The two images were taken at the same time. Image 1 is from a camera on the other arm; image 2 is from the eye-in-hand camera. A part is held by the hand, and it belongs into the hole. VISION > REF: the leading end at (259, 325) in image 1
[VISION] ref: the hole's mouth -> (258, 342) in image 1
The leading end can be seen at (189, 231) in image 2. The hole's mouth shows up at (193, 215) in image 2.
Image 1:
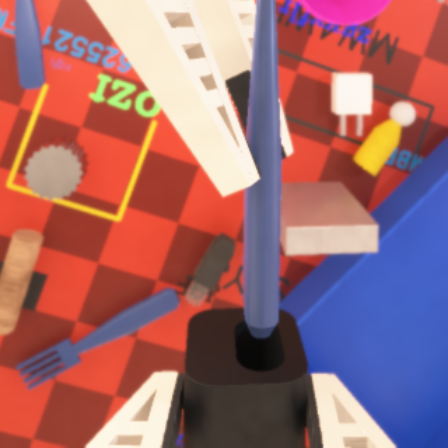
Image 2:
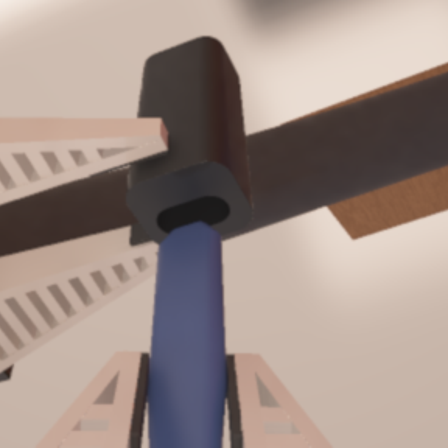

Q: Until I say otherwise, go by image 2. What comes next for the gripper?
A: It's lined up and straight, so slide it straight in.

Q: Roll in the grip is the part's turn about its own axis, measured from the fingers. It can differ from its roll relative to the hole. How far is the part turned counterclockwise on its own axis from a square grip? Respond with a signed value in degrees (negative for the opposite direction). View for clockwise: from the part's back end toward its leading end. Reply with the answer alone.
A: +25

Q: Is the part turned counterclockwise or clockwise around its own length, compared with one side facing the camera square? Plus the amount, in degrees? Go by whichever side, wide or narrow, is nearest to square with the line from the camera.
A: counterclockwise, 25°
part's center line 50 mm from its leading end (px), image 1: (263, 96)
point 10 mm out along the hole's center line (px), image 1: (259, 298)
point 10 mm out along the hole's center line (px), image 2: (192, 249)
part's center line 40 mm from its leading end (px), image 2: (186, 403)
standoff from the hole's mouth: 4.5 mm
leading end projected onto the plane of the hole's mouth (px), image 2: (190, 216)
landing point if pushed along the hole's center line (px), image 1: (259, 345)
